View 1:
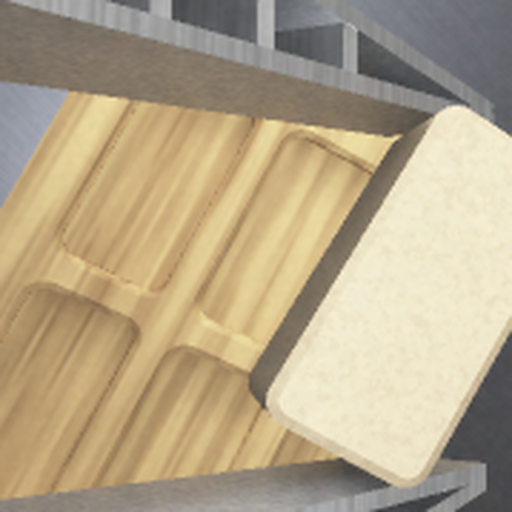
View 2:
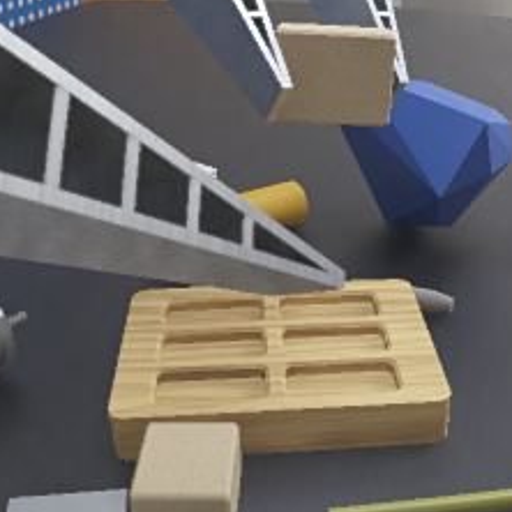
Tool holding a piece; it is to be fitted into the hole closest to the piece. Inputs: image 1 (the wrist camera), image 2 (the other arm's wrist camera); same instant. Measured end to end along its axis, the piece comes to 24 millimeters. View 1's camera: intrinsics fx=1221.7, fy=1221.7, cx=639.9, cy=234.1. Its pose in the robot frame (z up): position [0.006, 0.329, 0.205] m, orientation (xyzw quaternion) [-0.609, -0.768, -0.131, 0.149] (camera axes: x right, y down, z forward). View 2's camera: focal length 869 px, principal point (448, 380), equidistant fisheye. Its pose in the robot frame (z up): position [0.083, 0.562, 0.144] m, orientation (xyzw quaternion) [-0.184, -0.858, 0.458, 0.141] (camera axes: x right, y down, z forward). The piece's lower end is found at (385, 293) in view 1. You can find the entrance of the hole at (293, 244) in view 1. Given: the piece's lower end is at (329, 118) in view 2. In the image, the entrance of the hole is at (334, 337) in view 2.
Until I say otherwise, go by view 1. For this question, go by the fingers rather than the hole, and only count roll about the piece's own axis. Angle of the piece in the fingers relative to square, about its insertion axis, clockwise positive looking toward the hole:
+30°
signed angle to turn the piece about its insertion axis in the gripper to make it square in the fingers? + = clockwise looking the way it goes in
-30°
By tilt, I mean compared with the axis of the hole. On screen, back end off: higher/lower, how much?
Higher, 4°
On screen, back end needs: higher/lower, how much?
Lower, 4°
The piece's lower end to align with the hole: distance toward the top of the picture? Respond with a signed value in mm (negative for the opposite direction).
3.1
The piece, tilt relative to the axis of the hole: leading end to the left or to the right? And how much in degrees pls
Right, 1 degree
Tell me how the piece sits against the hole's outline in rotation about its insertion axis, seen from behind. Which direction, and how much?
Clockwise, 4 degrees
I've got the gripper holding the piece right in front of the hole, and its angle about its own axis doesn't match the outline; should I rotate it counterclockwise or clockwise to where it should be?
Rotate it 4° counterclockwise.
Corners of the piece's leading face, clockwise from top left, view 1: (402, 141), (509, 208), (368, 449), (251, 386)
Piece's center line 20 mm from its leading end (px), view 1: (425, 294)
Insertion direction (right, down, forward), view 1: [-0.39, -0.02, 0.92]
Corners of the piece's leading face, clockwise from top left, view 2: (276, 111), (381, 115), (385, 126), (274, 121)
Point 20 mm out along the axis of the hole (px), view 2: (334, 277)
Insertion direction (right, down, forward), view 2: [-0.07, 0.84, 0.54]
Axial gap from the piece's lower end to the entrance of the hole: 67.5 mm
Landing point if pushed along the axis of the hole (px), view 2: (326, 341)
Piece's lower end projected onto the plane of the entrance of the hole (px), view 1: (298, 264)
